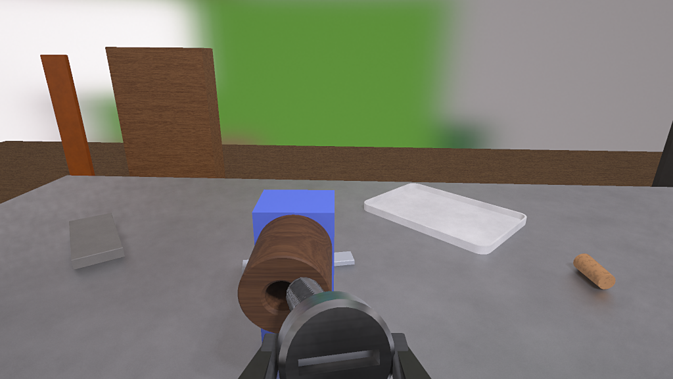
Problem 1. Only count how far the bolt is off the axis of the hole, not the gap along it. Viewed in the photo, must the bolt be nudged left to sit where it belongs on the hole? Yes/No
Yes

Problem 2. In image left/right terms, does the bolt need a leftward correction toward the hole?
Yes

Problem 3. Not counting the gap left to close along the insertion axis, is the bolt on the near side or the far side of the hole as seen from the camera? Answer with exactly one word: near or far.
near

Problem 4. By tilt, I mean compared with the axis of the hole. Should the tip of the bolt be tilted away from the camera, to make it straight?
No

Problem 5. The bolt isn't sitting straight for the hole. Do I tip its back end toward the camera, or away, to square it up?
Away

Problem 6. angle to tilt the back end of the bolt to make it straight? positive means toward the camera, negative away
-25°

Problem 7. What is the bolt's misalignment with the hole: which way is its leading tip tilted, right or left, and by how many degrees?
Left, 8 degrees

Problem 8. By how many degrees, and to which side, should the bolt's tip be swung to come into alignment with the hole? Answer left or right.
8 degrees, right

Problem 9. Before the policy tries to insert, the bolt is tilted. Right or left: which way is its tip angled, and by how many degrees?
Left, 8 degrees
